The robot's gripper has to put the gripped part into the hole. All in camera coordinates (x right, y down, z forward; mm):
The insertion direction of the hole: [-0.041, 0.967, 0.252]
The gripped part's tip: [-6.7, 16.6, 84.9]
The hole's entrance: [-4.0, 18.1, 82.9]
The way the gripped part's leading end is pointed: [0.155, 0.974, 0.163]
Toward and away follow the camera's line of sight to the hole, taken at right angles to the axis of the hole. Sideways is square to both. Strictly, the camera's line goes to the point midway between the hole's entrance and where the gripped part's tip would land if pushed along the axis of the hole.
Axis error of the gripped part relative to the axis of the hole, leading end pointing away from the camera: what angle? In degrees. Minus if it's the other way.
-5.8

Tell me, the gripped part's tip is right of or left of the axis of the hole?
Left

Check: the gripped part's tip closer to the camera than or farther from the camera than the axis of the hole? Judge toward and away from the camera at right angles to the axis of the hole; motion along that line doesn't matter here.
Farther

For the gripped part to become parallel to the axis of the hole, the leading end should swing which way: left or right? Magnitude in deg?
Left, 11.0 degrees
